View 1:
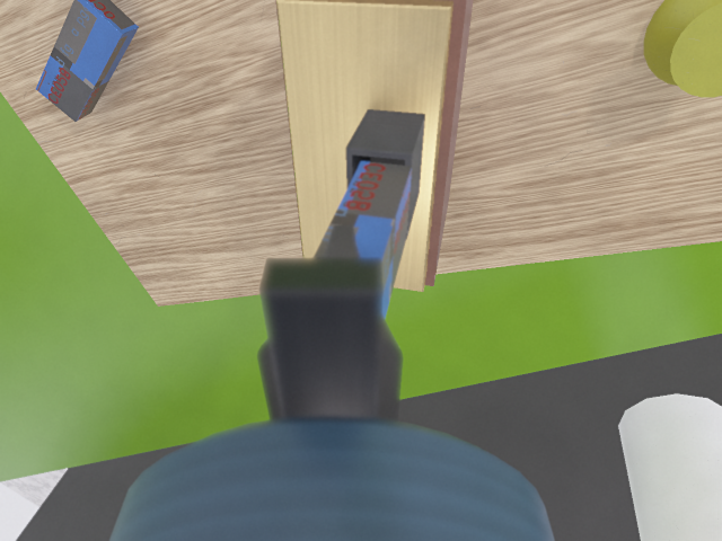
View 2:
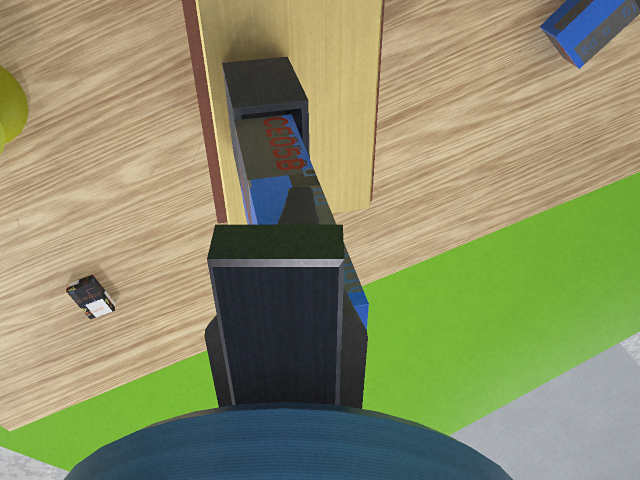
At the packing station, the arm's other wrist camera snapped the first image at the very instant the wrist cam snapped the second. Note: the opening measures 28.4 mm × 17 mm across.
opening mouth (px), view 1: (377,196)
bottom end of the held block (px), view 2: (266,159)
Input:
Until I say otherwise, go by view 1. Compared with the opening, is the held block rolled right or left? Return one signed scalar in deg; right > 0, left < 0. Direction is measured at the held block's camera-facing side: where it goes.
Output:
0
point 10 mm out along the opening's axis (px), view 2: (280,173)
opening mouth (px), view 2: (274,155)
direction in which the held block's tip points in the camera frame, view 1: [0.22, -0.62, 0.75]
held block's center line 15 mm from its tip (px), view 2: (274,188)
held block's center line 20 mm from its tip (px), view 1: (372,235)
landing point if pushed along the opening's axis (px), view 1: (386,198)
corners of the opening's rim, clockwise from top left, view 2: (241,115), (301,108), (304,191), (250,198)
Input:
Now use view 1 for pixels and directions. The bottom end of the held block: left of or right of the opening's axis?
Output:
right
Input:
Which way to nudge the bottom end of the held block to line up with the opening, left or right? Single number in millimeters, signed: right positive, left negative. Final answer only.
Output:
-2.8
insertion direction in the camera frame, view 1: [0.22, -0.62, 0.75]
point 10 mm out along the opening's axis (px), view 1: (371,212)
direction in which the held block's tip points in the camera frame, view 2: [-0.22, -0.62, 0.75]
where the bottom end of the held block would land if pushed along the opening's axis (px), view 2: (265,156)
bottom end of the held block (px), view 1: (385,201)
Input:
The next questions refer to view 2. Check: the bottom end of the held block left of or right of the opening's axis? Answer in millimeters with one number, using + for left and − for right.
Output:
2.8
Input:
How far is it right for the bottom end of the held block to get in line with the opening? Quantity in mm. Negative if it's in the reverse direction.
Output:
2.8
